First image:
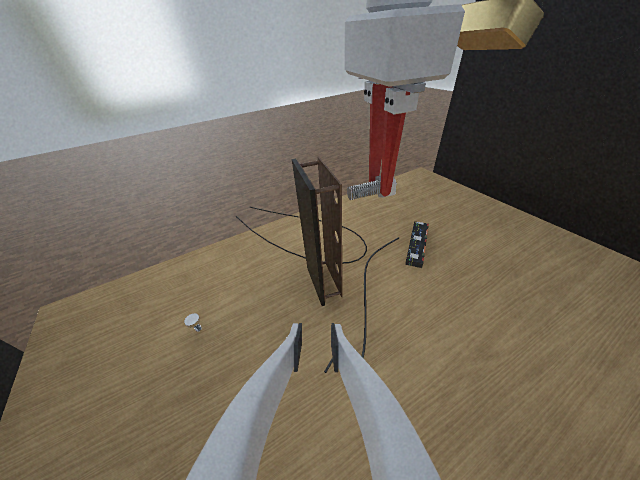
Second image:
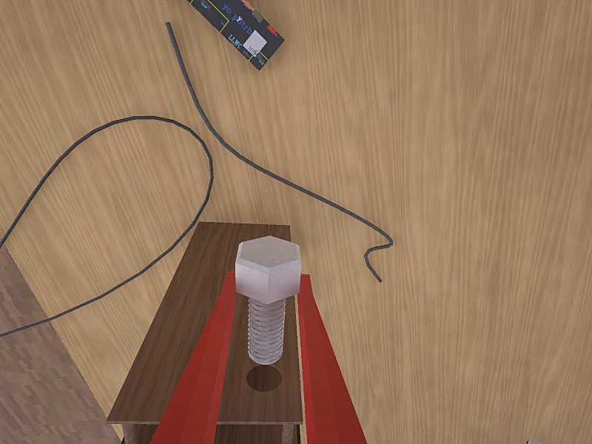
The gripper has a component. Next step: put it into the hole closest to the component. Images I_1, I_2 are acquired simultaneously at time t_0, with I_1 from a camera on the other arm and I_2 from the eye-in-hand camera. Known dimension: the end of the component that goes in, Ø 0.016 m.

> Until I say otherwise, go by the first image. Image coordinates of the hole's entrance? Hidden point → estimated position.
[336, 196]
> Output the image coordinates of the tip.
[349, 193]
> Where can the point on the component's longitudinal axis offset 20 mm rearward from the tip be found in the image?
[365, 190]
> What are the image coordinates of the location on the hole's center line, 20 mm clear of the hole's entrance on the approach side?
[352, 192]
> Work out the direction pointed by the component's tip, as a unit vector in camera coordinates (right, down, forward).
[-0.95, 0.25, -0.19]
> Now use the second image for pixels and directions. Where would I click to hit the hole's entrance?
[264, 376]
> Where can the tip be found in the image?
[265, 351]
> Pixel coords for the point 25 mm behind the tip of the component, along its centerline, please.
[267, 308]
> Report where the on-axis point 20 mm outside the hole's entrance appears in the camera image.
[265, 344]
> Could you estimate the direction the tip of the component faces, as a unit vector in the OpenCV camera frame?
[-0.06, 0.90, 0.43]
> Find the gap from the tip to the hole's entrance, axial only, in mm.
15.4
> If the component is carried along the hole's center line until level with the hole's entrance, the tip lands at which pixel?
[264, 375]
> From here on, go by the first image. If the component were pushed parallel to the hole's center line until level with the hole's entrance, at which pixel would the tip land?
[336, 196]
